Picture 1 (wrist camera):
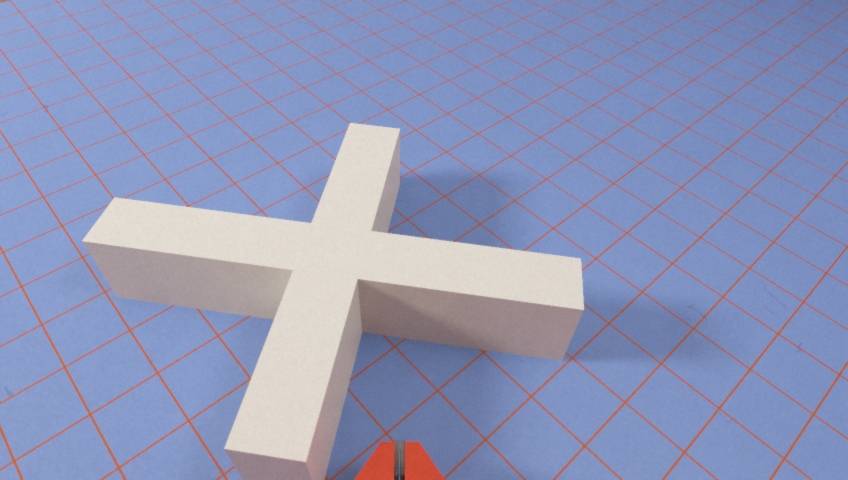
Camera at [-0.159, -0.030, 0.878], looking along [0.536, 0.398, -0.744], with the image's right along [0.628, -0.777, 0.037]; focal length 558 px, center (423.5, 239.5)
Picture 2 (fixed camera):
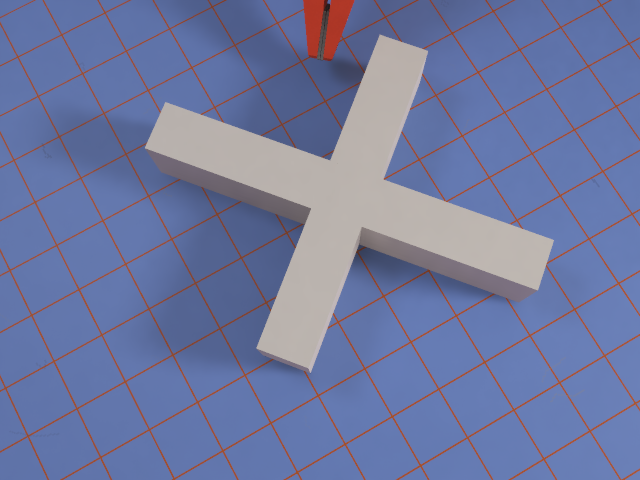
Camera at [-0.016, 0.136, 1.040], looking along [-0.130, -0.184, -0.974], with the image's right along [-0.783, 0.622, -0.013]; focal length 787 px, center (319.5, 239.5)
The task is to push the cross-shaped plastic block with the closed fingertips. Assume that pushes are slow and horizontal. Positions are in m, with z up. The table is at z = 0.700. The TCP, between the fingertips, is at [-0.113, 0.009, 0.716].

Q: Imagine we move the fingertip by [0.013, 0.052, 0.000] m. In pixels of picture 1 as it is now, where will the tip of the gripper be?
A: [308, 330]

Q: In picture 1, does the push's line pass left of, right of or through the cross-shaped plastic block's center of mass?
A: Left of it

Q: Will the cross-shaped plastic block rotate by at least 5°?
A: Yes
